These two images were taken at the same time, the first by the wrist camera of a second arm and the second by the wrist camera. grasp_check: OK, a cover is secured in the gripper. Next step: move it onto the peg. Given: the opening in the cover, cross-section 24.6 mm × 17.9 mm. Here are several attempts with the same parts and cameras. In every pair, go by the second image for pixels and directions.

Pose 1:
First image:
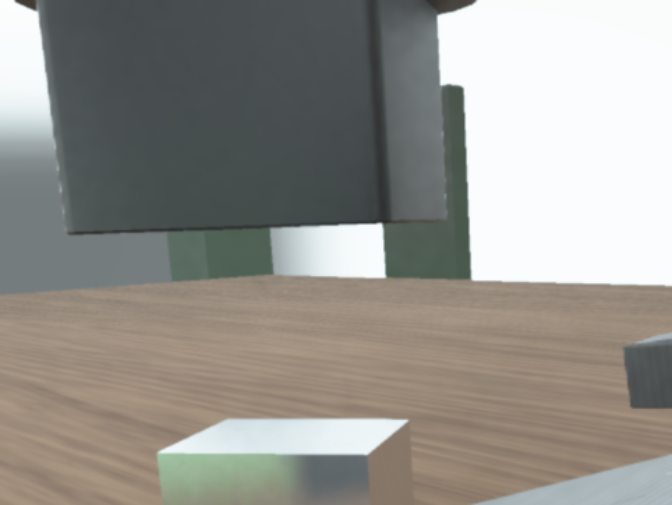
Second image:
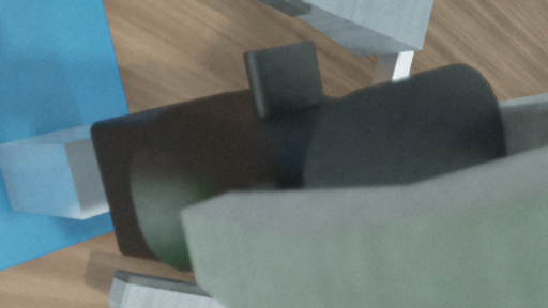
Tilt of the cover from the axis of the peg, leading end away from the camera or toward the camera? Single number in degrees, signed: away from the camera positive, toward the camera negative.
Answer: 0

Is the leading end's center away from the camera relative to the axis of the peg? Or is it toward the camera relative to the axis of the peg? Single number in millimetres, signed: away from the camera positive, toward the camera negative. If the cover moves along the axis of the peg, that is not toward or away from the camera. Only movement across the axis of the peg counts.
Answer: 0

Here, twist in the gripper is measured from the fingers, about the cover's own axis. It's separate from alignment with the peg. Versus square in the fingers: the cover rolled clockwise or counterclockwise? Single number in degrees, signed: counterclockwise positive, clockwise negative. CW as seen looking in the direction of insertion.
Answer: 0
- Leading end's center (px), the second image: [179, 169]
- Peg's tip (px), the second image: [122, 167]
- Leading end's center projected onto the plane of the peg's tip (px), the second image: [122, 167]
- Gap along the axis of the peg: 24 mm

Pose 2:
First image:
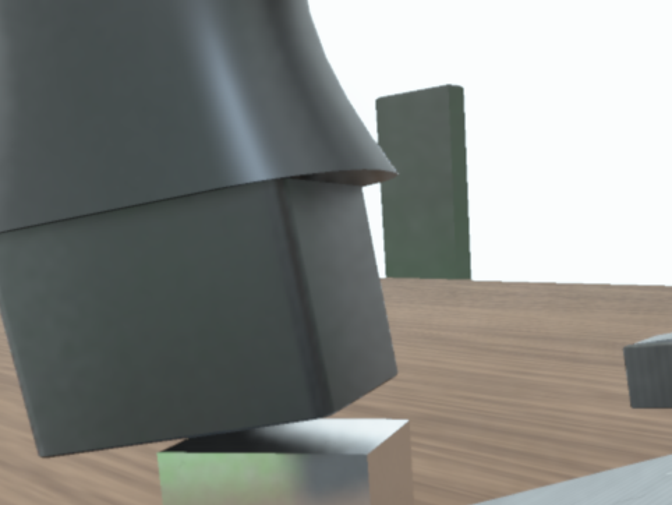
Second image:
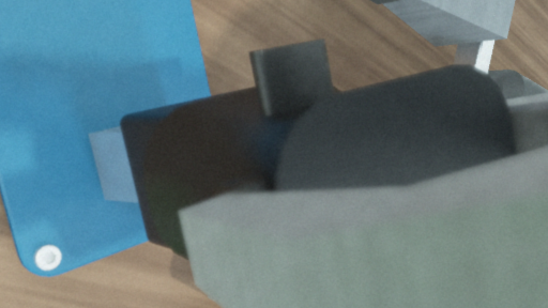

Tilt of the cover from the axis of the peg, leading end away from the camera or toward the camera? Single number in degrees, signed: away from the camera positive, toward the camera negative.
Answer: +8

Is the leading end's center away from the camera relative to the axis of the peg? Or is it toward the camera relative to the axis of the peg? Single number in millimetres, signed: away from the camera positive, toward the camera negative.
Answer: -7

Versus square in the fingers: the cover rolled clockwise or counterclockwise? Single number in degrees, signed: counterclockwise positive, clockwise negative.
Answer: 0
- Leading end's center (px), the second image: [208, 161]
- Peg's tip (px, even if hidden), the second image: [228, 155]
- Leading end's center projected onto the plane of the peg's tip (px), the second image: [201, 161]
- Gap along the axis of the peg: 3 mm

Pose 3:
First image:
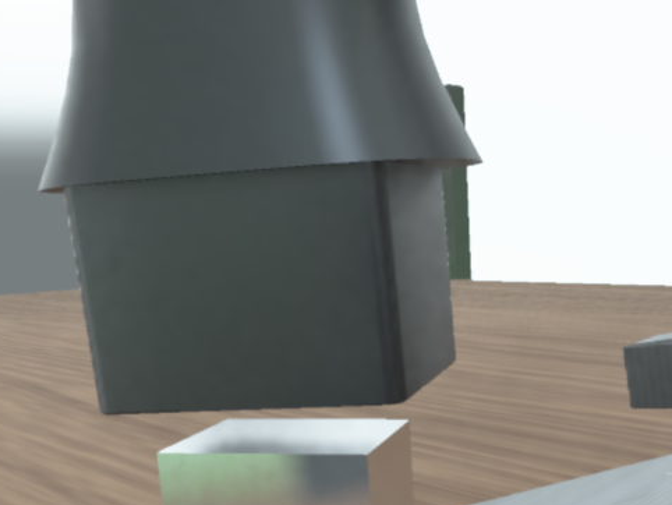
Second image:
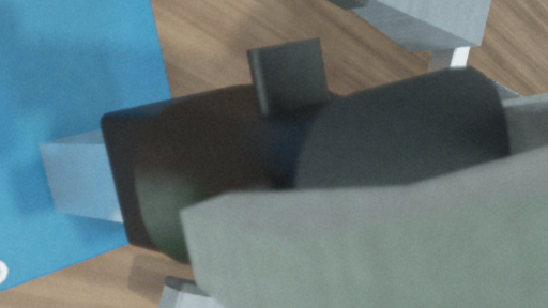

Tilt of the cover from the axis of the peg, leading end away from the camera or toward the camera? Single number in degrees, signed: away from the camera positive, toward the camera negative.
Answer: +2

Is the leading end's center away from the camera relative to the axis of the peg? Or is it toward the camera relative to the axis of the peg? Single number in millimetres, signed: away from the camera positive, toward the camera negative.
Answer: -1

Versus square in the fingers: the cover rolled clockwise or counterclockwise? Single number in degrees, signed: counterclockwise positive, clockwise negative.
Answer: 0
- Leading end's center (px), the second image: [188, 161]
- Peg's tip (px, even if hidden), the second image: [176, 169]
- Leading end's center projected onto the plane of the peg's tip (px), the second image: [174, 160]
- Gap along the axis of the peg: 6 mm
